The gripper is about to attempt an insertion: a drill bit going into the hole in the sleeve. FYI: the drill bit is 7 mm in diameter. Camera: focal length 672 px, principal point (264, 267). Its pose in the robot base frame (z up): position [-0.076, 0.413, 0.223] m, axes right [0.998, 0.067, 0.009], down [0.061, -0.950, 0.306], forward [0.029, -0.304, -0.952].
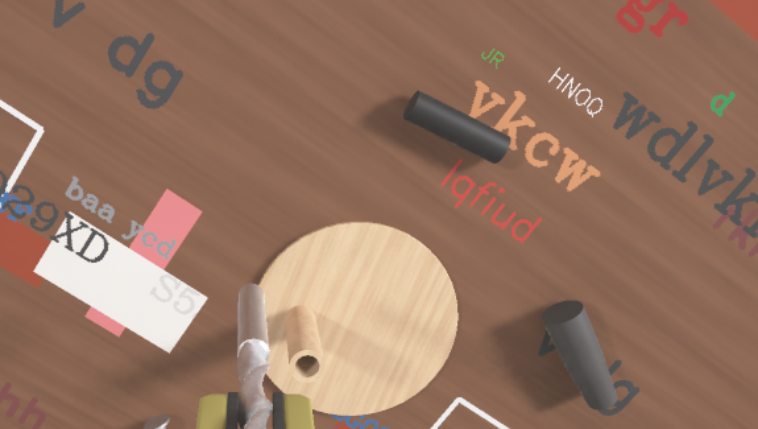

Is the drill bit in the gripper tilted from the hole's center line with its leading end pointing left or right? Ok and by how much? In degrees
Left, 1.4°
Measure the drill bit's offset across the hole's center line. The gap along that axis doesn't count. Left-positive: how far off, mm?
14.4 mm
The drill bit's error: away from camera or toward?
Toward the camera.
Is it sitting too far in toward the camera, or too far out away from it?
Too far in toward the camera
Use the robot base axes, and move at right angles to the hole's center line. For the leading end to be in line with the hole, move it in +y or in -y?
-y
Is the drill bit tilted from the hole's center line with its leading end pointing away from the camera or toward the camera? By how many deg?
Away, 1.1°
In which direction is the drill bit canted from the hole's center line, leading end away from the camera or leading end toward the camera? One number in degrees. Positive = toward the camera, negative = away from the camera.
-1.1
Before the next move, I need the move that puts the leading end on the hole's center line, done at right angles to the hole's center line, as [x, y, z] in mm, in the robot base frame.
[18.4, -25.6, 0.0]
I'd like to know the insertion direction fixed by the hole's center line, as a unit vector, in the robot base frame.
[0.00, 0.00, -1.00]
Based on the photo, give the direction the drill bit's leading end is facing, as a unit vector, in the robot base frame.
[-0.02, -0.02, -1.00]
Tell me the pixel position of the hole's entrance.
(307, 366)
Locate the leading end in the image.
(251, 294)
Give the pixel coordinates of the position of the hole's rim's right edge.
(319, 365)
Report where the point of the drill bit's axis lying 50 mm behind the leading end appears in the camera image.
(254, 374)
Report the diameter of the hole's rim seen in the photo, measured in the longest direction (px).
24 px
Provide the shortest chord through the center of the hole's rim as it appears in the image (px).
22 px
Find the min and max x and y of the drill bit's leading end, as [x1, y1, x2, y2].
[241, 285, 261, 304]
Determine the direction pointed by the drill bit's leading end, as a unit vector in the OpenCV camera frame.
[-0.03, -0.29, 0.96]
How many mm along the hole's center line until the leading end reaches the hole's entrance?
10.3 mm
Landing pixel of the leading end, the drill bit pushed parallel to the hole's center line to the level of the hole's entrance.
(251, 282)
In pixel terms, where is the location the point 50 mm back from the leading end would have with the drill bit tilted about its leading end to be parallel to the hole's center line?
(248, 379)
